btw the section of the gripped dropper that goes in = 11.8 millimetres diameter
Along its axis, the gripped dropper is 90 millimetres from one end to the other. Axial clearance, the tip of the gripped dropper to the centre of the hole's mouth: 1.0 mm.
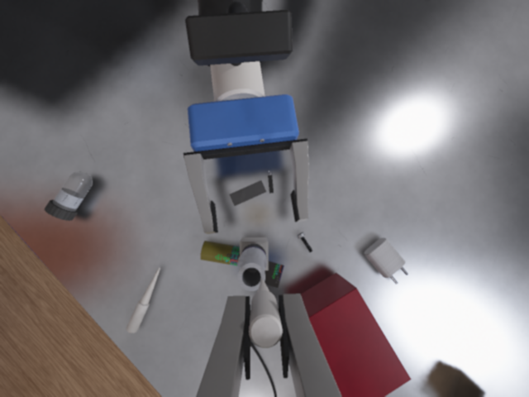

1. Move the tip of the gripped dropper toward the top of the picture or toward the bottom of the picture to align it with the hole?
Up
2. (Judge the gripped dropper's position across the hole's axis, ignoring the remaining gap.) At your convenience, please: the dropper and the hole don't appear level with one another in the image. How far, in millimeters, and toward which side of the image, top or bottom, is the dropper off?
Toward the bottom, 3.0 mm
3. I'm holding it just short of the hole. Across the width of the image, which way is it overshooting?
To the right.
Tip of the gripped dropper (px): (262, 281)
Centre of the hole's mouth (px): (251, 277)
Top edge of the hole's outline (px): (251, 267)
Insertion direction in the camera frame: [-0.02, 0.06, 1.00]
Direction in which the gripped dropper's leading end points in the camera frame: [-0.02, 0.06, 1.00]
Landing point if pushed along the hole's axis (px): (262, 280)
